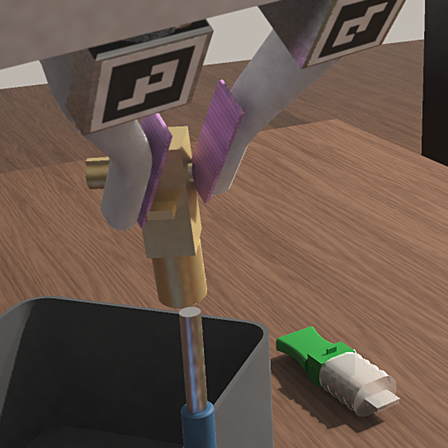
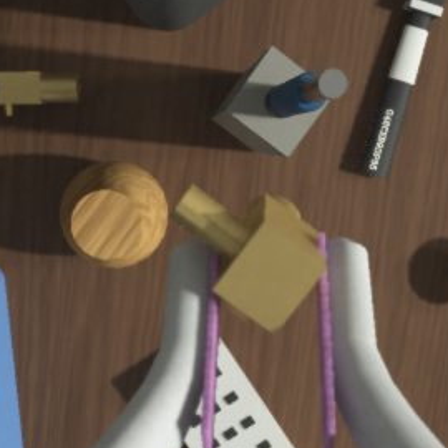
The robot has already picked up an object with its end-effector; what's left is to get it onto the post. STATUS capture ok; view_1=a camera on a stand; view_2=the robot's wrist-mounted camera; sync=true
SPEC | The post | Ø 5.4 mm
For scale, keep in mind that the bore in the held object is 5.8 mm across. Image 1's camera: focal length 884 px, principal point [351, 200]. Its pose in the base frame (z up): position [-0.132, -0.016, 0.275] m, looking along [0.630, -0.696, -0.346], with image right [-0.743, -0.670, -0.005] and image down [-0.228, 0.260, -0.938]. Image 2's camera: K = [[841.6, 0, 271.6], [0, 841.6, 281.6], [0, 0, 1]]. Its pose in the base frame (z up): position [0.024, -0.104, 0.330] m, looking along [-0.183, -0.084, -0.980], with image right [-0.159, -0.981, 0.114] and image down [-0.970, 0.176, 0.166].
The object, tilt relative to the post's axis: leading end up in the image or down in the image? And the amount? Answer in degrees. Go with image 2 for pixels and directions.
Up, 5°
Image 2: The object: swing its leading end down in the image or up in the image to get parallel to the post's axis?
Down
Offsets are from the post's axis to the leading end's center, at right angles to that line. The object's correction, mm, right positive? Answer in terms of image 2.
13.7 mm
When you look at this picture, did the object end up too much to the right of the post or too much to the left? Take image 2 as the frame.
left
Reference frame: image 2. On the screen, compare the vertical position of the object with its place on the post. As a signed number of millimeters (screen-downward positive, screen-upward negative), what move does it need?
-24.1 mm
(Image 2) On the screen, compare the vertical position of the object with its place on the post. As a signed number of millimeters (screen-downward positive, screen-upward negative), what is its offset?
+24.1 mm
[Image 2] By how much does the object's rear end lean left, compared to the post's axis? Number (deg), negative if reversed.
7
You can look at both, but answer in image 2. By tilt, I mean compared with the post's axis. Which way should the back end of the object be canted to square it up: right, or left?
It should be canted right.
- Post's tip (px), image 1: [189, 311]
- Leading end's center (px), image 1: [183, 294]
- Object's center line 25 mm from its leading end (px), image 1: [166, 190]
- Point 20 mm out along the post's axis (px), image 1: [184, 237]
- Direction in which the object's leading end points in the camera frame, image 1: [0.04, 0.88, 0.47]
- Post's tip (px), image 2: [333, 83]
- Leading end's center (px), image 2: [270, 224]
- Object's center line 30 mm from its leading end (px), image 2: [269, 267]
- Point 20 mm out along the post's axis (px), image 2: [356, 75]
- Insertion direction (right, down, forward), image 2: [-0.11, -0.17, 0.98]
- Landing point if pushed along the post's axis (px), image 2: [259, 215]
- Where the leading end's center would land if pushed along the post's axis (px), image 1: [188, 370]
